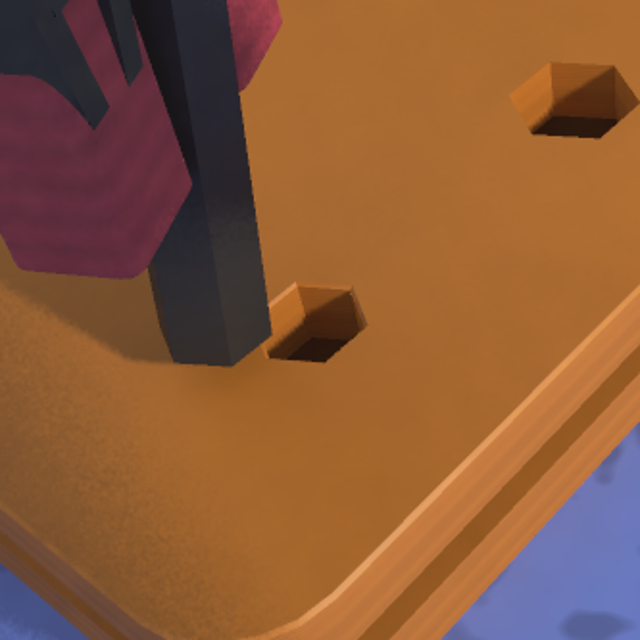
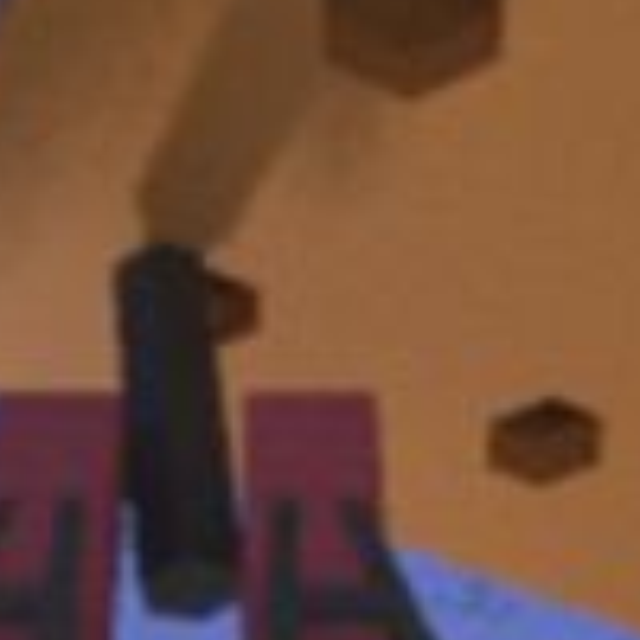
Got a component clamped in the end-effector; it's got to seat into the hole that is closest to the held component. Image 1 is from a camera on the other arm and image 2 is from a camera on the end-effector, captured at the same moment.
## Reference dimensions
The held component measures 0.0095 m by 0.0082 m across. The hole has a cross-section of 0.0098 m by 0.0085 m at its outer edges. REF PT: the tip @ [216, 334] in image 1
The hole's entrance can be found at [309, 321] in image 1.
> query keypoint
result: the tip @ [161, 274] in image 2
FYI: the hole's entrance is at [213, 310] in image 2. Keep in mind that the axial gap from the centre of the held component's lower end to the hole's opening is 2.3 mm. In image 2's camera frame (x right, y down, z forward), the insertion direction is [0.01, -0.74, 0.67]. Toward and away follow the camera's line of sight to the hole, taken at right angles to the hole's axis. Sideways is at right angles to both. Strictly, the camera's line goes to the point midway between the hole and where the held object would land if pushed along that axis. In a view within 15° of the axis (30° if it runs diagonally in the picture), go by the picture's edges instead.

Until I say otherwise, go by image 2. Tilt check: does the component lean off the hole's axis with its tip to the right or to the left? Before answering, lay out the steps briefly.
Tip at [161, 274]
30 mm back along its center line: [189, 544]
If it were straight, that would be at [140, 529]
The difference has a component of 49.1 px to the right
At about 12.94 px/mm, that's 49.1 / 12.94 = 3.8 mm
Its tail end leans asin(3.8 / 30) = 7° that way, so its tip points to the left
Final answer: left
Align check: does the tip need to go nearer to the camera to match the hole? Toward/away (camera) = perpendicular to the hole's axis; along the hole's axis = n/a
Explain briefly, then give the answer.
Image 2: tip at [161, 274], hole at [213, 310]
Image 1: tip at [216, 334], hole at [309, 321]
Let g be the gap along the axis, d the offset away from image 2's camera, and s the offset to the right in image 2
s ≈ -5.0 mm
In image 2 it looks -2.9 mm out along the axis: 0.67 g + 0.75 d + 0.02 s = -2.9
In image 1 it looks 1.0 mm out along the axis: 0.69 g - 0.4 d + 0.6 s = 1.0
Solving: g = 2.4 mm, d = -5.9 mm
Final answer: no
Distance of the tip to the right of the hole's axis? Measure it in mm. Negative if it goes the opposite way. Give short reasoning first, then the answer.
Tip at [161, 274], hole at [213, 310]
Gap along the axis ≈ 2.3 mm
Pushed straight in, it lands at [162, 257]
Its miss has a component of 54.4 px to the left
Scale that way ≈ 10.93 px/mm
Offset = 54.4 / 10.93 = 5.0 mm
Final answer: -5.0
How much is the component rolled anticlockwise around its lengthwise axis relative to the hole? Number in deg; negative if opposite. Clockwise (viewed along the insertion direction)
+5
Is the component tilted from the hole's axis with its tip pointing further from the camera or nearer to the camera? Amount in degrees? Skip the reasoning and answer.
3 degrees nearer
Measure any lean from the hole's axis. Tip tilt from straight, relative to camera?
3° toward the camera.
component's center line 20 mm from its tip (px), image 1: [183, 139]
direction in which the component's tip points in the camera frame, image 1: [-0.06, 0.77, 0.63]
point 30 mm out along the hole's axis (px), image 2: [202, 559]
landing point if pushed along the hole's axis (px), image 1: [223, 352]
